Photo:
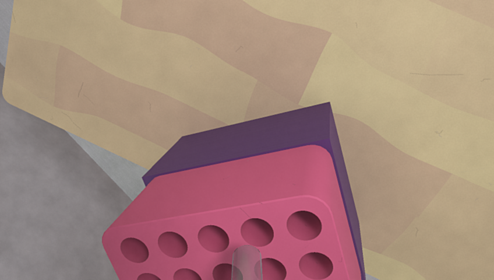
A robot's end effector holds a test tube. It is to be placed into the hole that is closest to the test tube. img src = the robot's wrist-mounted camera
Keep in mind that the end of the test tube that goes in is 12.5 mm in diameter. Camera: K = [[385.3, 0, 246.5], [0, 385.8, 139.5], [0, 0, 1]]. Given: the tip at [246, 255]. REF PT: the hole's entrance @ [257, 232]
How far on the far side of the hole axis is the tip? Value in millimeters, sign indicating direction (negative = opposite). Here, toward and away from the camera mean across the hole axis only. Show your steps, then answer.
Tip at [246, 255], hole at [257, 232]
Gap along the axis ≈ 15.4 mm
Pushed straight in, it lands at [253, 234]
Its miss has a component of 3.1 px further from the camera
Scale that way ≈ 1.75 px/mm
Offset = 3.1 / 1.75 = 1.8 mm
Answer: +1.8
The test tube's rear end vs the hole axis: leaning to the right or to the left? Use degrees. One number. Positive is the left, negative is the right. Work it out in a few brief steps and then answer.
Tip at [246, 255]
10 mm back along its center line: [246, 271]
If it were straight, that would be at [242, 270]
The difference has a component of 4.8 px to the right
At about 2.44 px/mm, that's 4.8 / 2.44 = 2.0 mm
Its rear end leans asin(2.0 / 10) = 12° that way, so its tip points to the left
Answer: -12
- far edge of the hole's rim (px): [253, 245]
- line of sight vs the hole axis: 36°
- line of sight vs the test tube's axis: 39°
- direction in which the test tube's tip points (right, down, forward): [0.00, -0.38, 0.92]
